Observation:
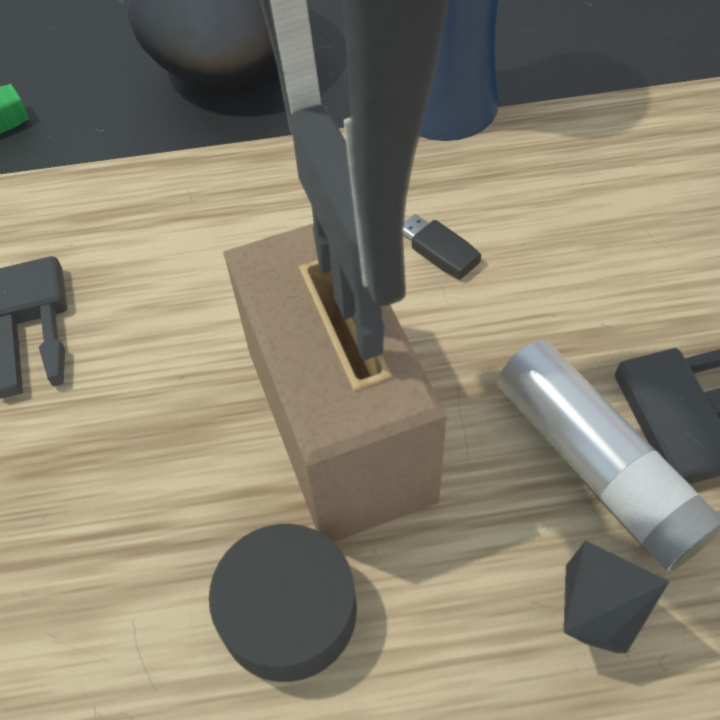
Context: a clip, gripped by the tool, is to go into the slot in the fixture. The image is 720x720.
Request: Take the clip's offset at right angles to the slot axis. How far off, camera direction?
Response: 2.3 mm too far from the camera.

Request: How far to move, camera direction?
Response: 2.3 mm toward the camera.

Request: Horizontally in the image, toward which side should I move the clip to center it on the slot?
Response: The left.
